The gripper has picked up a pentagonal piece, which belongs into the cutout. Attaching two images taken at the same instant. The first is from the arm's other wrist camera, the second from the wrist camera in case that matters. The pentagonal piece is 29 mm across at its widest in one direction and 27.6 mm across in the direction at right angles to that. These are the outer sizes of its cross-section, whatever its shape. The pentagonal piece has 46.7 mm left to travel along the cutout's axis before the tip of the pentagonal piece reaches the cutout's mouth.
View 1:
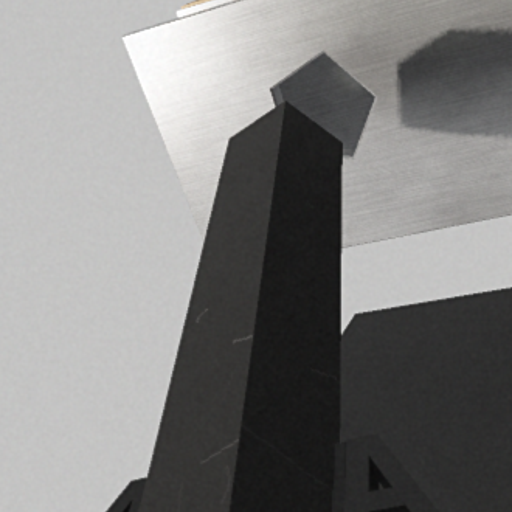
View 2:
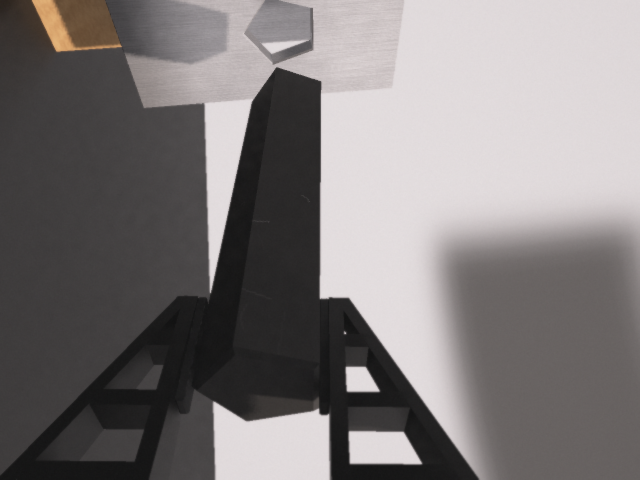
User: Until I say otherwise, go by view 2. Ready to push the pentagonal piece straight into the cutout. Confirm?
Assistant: No. Swing the pentagonal piece's back end 6.3 degrees to the right and 12.5 degrees away from the viewer, pivoting on its tip. Then slide it straight in.
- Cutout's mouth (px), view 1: x=322, y=110
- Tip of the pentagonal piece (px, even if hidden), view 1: x=286, y=155
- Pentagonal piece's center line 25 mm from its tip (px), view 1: x=280, y=205
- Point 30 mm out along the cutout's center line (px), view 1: x=300, y=139
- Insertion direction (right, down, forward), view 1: [0.18, -0.54, 0.82]
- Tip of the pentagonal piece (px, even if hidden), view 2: x=290, y=100
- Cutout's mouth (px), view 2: x=281, y=31
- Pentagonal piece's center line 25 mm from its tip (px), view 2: x=286, y=133
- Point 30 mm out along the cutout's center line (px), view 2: x=287, y=73
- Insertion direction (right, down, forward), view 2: [-0.12, -0.81, 0.58]
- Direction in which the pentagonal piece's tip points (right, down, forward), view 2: [0.00, -0.68, 0.74]
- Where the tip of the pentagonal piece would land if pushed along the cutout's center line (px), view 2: x=281, y=33
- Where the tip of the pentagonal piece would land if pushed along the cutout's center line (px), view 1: x=322, y=108
